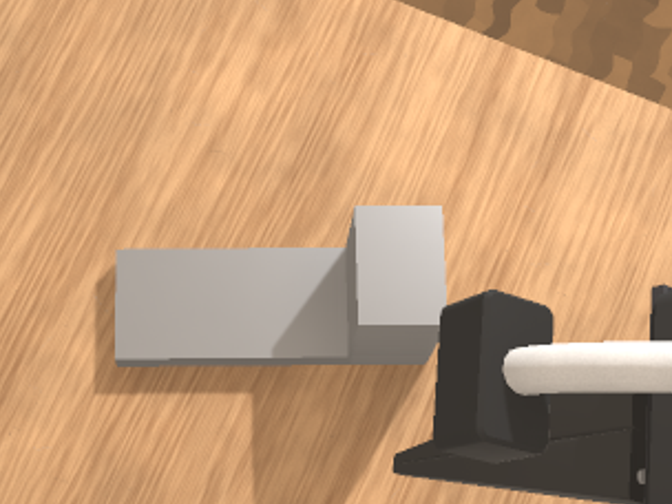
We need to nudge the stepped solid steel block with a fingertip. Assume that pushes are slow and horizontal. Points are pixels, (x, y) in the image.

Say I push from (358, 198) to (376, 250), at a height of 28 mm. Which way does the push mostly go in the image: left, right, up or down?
down

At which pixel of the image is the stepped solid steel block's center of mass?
(329, 295)

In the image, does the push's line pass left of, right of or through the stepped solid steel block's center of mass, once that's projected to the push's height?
Right of it

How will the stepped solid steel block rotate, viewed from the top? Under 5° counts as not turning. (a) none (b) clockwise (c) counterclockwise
b
